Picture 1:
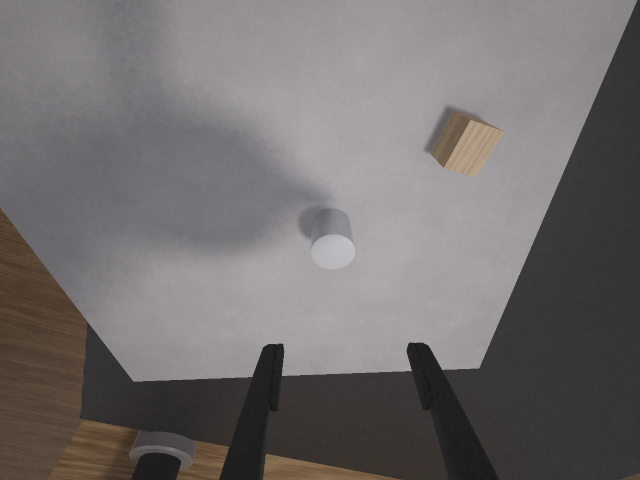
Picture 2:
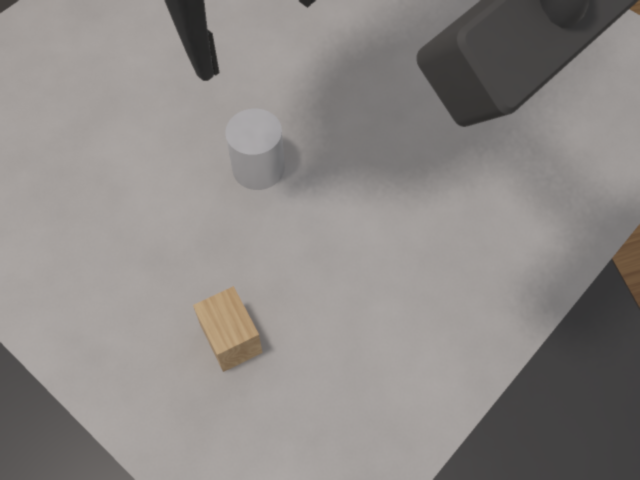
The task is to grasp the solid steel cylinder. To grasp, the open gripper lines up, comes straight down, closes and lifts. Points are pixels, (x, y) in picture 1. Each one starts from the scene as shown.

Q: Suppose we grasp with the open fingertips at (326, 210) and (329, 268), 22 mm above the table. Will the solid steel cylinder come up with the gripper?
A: Yes.

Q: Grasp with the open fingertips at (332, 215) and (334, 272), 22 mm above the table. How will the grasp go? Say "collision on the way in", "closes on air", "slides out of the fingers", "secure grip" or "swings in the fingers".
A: secure grip

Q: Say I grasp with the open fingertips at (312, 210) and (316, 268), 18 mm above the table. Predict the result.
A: It slips out as the fingers close.
